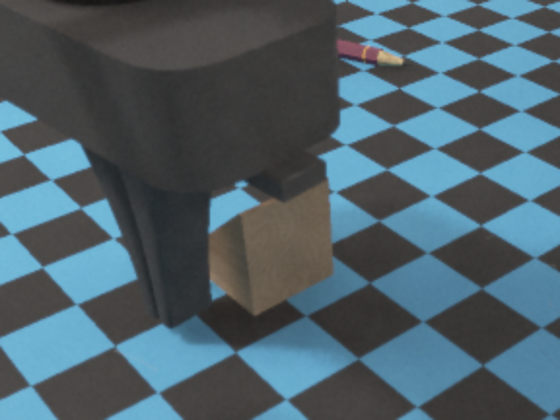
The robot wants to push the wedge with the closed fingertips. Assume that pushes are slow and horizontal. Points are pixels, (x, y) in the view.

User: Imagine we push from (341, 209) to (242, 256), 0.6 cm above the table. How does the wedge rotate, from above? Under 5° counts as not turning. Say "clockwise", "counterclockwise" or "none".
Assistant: counterclockwise
